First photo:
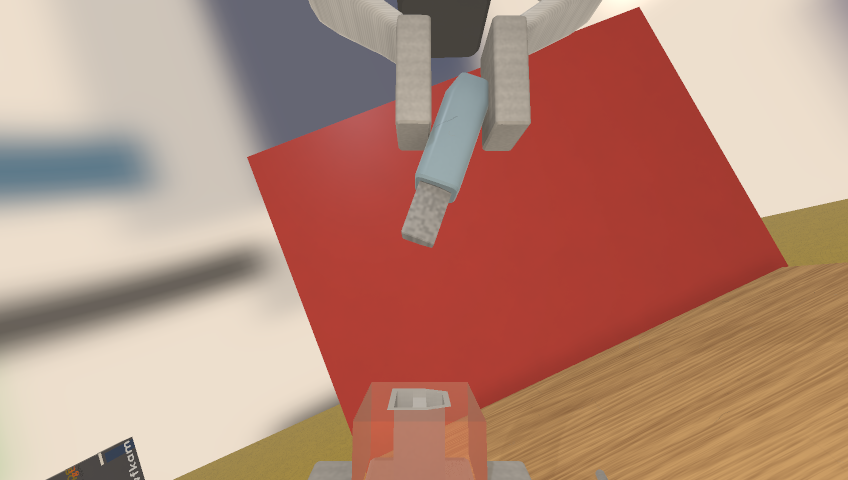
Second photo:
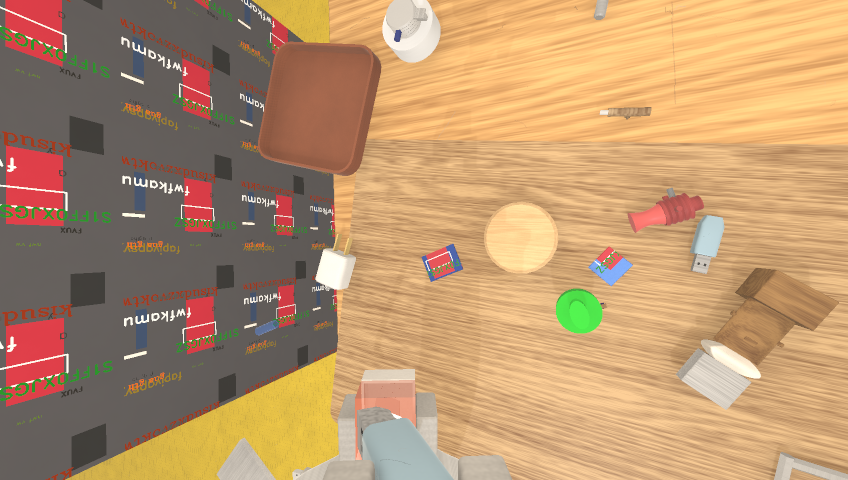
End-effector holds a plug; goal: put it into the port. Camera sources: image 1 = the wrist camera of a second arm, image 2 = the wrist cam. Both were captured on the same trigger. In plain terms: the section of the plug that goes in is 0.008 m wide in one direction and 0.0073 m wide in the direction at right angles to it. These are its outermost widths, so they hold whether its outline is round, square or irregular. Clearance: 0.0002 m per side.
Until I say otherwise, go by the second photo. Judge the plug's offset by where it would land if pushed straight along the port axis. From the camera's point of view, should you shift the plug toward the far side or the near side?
The far side
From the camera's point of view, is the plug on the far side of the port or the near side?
The near side
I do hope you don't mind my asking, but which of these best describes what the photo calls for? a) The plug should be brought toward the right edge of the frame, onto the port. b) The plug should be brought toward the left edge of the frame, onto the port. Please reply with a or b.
a
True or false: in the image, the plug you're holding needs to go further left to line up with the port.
False
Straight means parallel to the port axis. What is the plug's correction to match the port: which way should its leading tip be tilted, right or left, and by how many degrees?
Right, 19 degrees
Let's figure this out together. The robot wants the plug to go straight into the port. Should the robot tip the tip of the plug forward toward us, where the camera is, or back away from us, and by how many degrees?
Forward toward us, 5 degrees.
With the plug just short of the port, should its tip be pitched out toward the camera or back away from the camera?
Out toward the camera
